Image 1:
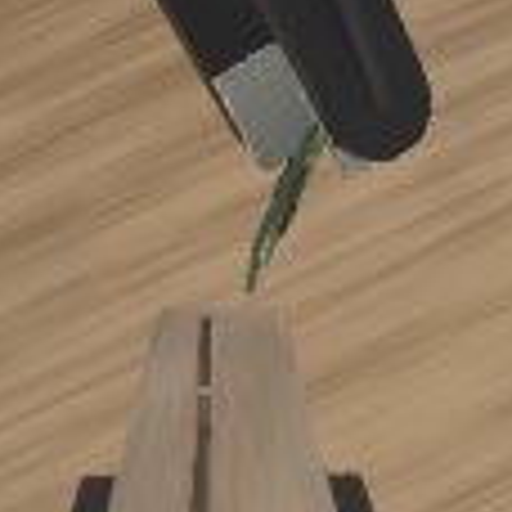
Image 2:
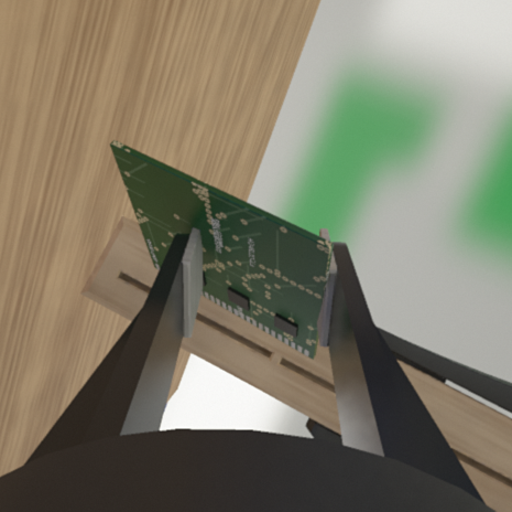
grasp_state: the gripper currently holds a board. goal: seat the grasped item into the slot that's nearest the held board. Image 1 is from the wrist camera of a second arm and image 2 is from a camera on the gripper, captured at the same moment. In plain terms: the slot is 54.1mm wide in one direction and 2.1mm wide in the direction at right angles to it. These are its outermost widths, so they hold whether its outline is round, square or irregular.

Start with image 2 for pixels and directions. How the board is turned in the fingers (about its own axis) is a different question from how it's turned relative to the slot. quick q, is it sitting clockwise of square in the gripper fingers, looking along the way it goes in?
yes
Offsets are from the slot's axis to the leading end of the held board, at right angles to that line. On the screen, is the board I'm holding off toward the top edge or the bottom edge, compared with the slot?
top
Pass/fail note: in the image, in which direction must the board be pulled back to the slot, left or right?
Left
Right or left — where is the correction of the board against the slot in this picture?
Left
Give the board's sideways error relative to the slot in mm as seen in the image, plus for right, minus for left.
+11.4 mm
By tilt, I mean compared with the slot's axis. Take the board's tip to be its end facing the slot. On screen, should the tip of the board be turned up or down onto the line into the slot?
up
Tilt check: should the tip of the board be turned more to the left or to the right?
left
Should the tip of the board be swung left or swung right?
It should be swung left.
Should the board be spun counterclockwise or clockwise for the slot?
Counterclockwise
